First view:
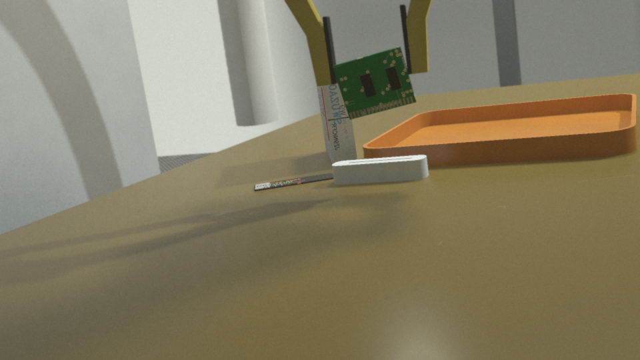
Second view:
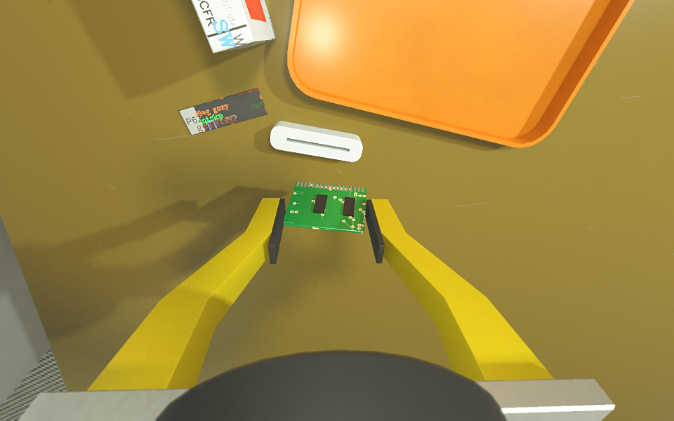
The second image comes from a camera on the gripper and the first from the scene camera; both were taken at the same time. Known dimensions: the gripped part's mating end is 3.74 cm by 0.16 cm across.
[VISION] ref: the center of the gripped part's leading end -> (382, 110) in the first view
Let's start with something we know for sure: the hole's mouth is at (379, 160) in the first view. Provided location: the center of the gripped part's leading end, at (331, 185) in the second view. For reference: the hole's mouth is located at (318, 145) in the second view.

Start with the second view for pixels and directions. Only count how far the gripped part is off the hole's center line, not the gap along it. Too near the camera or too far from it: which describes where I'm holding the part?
Too far from it.
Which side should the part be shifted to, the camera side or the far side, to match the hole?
The camera side, 12.5 mm.
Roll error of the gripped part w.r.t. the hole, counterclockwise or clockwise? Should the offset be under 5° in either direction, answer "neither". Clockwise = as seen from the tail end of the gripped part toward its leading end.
Counterclockwise
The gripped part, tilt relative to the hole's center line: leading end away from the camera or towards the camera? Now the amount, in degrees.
Towards, 12.3°
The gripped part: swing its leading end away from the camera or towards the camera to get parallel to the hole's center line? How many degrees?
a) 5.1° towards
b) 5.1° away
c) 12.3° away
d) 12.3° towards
c
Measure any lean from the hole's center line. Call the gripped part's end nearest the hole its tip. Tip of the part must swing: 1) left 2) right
1
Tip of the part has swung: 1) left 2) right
2
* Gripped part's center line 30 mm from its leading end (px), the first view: (366, 58)
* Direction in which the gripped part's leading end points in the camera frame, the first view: [0.32, 0.88, 0.36]
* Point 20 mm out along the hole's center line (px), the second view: (318, 157)
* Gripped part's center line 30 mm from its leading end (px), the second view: (323, 226)
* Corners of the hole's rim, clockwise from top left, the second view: (286, 137), (349, 148), (349, 151), (286, 141)
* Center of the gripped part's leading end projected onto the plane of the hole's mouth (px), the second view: (329, 164)
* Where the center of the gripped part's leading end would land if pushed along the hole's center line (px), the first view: (389, 163)
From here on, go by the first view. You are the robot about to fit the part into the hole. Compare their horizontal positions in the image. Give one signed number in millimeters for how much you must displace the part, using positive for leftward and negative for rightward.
+5.2 mm
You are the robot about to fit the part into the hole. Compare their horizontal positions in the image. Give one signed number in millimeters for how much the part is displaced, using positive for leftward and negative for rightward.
-5.2 mm
